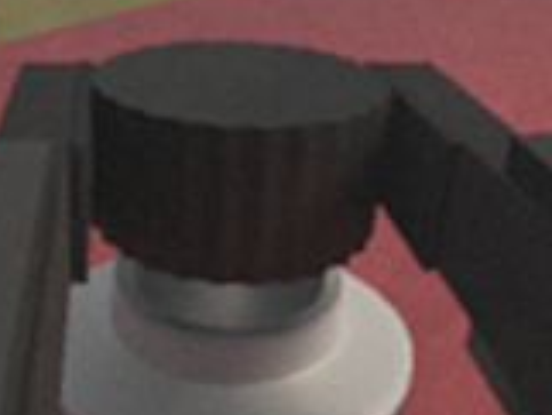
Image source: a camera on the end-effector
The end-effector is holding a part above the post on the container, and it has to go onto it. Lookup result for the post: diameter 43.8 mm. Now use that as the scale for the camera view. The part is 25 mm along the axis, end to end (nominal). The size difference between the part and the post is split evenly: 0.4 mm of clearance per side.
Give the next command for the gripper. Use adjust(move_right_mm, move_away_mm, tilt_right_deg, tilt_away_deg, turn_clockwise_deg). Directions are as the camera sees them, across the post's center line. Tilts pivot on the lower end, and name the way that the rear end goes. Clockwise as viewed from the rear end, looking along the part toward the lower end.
adjust(0.0, 0.0, 0, 0, 0)
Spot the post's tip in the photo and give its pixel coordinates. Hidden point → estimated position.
(229, 272)
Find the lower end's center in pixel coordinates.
(233, 212)
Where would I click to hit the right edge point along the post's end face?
(342, 277)
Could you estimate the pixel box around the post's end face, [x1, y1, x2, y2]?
[115, 220, 342, 338]
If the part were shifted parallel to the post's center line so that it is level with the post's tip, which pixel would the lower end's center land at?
(229, 272)
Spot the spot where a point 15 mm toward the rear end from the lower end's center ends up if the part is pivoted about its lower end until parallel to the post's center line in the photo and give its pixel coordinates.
(238, 133)
